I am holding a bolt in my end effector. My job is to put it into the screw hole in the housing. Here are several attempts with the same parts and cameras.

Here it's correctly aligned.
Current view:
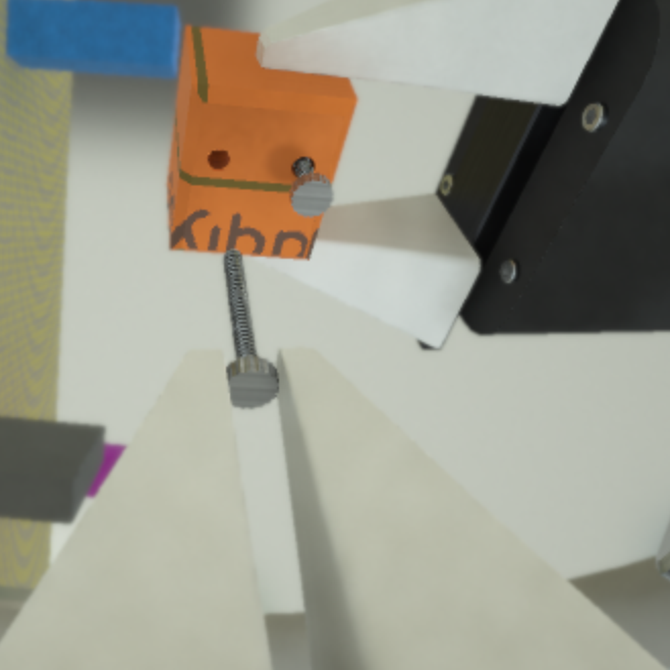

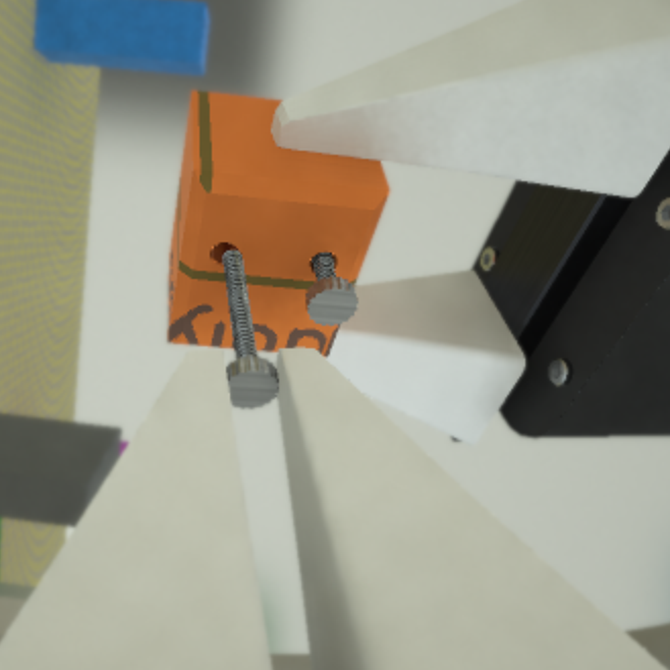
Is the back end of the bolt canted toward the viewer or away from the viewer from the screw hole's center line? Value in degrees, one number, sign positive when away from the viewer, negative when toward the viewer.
-0.1
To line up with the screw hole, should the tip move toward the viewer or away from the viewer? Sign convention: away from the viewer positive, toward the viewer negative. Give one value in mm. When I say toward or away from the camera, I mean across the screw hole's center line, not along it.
-0.5
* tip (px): (232, 256)
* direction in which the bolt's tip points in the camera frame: [-0.03, -0.73, 0.68]

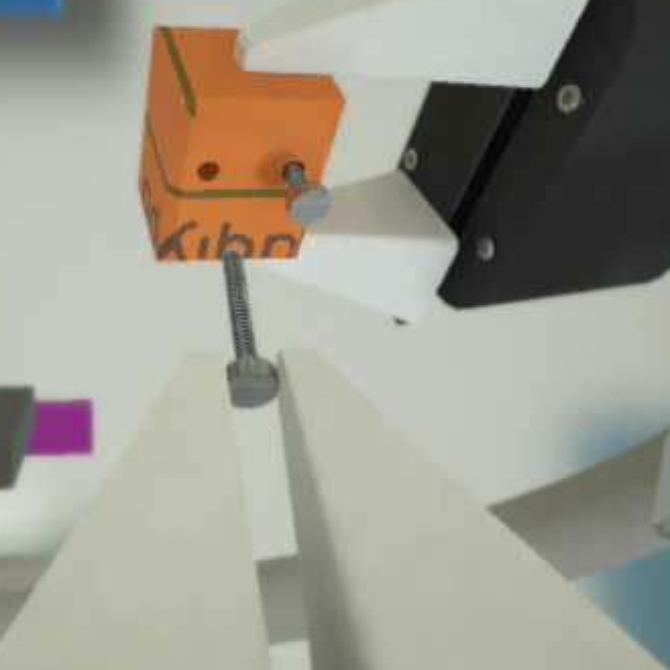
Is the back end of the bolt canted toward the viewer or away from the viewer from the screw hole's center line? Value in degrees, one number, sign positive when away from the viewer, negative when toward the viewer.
-6.9
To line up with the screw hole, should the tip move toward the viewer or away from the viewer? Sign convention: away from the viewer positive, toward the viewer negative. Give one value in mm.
0.8
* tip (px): (232, 256)
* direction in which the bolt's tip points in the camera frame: [-0.03, -0.73, 0.68]

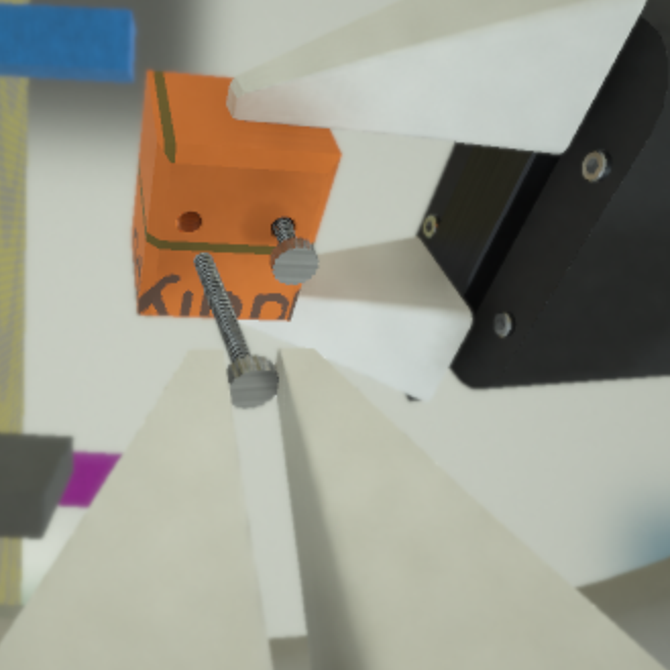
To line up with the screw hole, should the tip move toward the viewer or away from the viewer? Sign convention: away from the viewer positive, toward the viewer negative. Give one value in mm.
-0.7
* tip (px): (202, 259)
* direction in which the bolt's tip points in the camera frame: [-0.20, -0.71, 0.67]
